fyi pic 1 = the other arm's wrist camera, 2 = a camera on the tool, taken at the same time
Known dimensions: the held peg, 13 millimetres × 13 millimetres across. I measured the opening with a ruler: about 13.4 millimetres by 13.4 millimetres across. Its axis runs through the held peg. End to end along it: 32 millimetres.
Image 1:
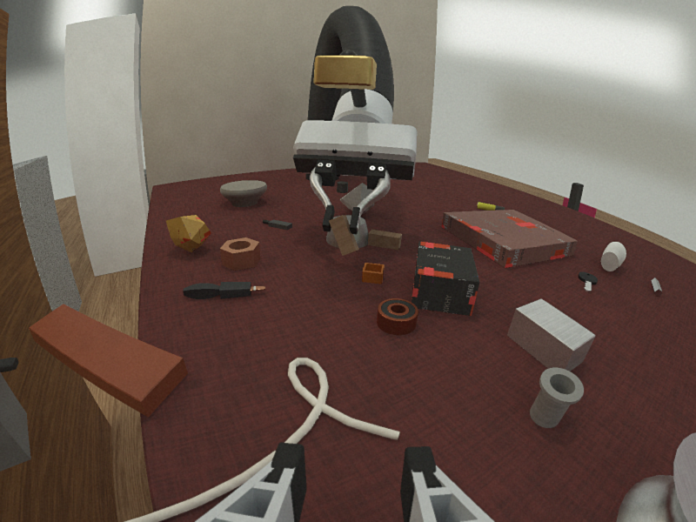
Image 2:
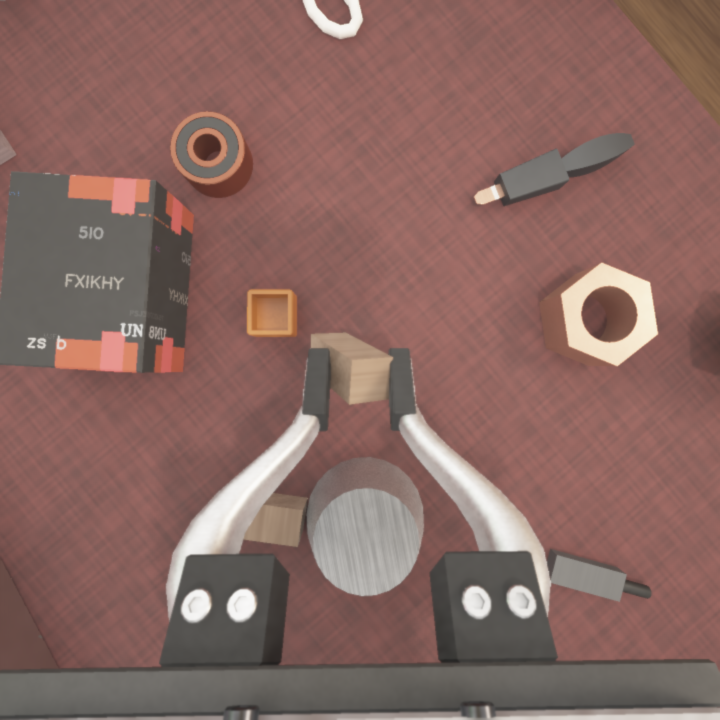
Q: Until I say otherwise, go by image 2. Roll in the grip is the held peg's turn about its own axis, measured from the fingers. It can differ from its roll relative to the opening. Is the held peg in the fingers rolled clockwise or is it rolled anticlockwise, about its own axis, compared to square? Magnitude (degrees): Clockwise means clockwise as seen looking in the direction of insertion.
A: 5° clockwise

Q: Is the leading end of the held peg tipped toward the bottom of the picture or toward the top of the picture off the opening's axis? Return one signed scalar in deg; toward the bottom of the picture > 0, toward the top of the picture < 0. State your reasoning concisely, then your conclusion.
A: Leading end at (327, 351)
30 mm back along its center line: (367, 377)
If it were straight, that would be at (319, 346)
The difference has a component of 31.2 px toward the bottom of the picture
At about 3.54 px/mm, that's 31.2 / 3.54 = 8.8 mm
Its tail end leans asin(8.8 / 30) = 17° that way, so its leading end points toward the top of the picture
Answer: -17

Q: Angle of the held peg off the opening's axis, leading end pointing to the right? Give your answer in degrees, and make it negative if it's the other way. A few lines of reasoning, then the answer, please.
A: Leading end at (327, 351)
30 mm back along its center line: (367, 377)
If it were straight, that would be at (319, 346)
The difference has a component of 47.7 px to the right
At about 3.54 px/mm, that's 47.7 / 3.54 = 13.5 mm
Its tail end leans asin(13.5 / 30) = 27° that way, so its leading end points to the left
Answer: -27

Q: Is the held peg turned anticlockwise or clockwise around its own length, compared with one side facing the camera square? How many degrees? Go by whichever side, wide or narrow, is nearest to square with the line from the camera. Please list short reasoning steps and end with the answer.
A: Across its leading end, its midline runs from (327, 368) to (328, 333)
Square to the camera, that would run from (317, 366) to (338, 336)
So it's rolled about 35° anticlockwise
Answer: 35° anticlockwise

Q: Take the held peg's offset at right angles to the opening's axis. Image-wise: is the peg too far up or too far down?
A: Too far down

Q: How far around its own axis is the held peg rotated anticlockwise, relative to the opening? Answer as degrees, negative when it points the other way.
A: 0

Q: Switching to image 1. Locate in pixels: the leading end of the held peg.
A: (350, 252)

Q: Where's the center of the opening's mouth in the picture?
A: (373, 267)

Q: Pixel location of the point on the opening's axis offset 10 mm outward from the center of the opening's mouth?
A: (374, 256)

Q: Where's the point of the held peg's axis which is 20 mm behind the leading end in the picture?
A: (342, 231)

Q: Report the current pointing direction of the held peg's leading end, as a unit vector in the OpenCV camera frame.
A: [0.36, 0.93, 0.04]

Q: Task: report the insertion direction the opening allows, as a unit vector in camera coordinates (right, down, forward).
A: [-0.04, 0.90, 0.43]

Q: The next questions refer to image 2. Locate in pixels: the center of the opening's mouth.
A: (269, 312)

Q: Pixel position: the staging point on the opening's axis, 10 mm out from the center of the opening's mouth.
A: (263, 308)

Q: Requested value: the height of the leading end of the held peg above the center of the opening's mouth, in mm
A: 5.0

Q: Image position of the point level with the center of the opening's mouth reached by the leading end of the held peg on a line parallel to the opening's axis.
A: (329, 351)

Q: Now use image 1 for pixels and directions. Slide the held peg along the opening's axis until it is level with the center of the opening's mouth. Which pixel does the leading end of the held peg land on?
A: (350, 257)
